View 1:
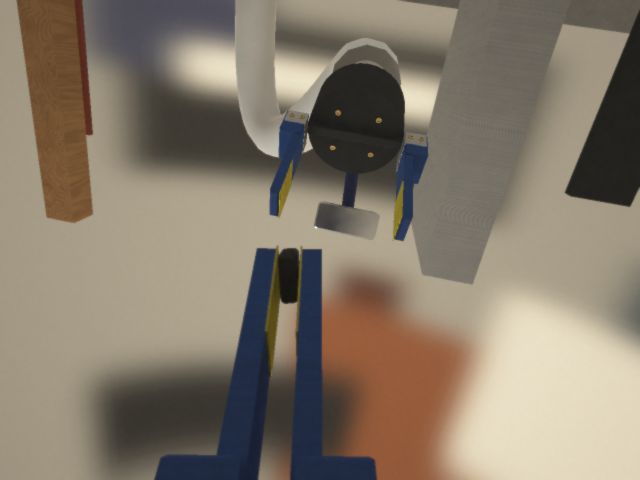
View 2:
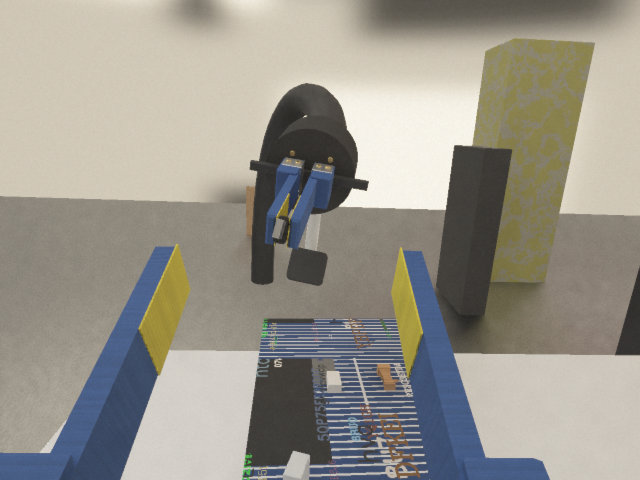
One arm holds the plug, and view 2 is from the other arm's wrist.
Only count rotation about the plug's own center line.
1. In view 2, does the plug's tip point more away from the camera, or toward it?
Toward

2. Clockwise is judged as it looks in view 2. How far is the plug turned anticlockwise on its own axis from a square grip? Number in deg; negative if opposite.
-5

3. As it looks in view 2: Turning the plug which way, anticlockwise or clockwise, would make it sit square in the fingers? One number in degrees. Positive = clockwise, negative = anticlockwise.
-5

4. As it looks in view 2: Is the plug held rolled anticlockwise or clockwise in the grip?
Clockwise

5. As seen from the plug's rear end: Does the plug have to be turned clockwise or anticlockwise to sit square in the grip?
Clockwise
